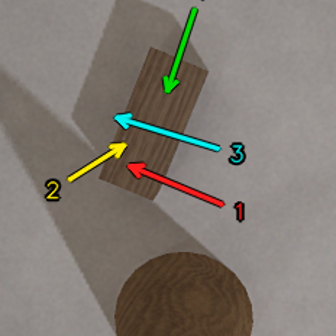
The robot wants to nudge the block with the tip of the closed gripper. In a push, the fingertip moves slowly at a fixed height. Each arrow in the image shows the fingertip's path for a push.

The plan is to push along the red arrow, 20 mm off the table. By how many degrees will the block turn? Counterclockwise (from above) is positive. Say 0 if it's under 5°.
-29

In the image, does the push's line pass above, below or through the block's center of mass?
Below it

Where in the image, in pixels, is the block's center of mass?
[155, 122]

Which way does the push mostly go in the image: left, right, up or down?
left

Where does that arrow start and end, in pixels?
From [221, 204] to [130, 166]
